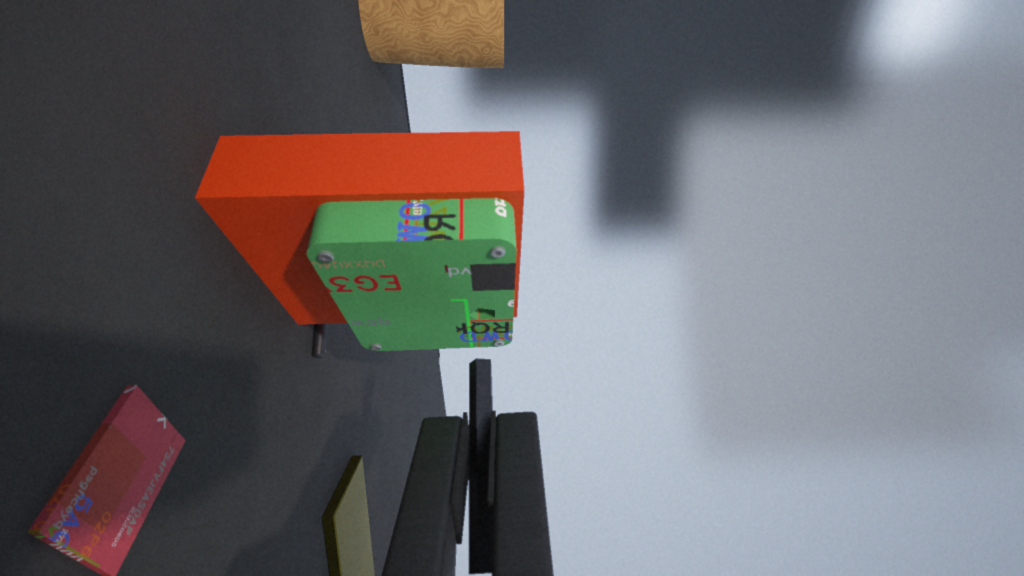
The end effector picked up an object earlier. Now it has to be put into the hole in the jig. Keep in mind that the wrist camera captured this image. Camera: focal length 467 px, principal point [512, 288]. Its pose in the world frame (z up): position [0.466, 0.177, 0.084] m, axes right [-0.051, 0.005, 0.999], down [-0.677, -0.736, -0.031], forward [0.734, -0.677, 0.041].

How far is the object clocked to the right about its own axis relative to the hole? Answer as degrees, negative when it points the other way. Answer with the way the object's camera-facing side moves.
-3
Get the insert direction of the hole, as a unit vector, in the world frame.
[0.96, 0.27, 0.00]
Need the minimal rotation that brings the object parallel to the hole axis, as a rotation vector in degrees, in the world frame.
[0, 0, 0]
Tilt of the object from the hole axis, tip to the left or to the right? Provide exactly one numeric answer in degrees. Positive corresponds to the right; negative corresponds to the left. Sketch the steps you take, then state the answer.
Tip at [481, 362]
50 mm back along its center line: [483, 525]
If it were straight, that would be at [483, 525]
The difference has a component of 0.0 px to the left
At about 3.5 px/mm, that's 0.0 / 3.5 = 0.0 mm
Its rear end leans asin(0.0 / 50) = 0° that way
So: 0
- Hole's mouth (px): [483, 314]
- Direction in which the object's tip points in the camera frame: [-0.05, -0.85, 0.52]
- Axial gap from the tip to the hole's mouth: 18.4 mm
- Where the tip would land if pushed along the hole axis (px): [480, 315]
